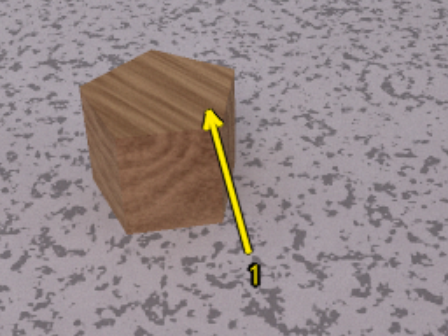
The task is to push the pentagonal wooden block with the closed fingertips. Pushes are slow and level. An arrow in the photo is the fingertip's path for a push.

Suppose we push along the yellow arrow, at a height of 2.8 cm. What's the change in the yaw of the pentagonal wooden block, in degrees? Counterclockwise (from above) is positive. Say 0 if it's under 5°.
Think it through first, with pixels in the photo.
The push goes from (248, 251) to (209, 112).
In the photo, it goes mostly up.
The center of mass is at (163, 141). Projected to the push's height, it's at (162, 127).
The push's line passes right of the center of mass.
Pushing up, right of the center of mass, turns it counterclockwise.
Answer: 45
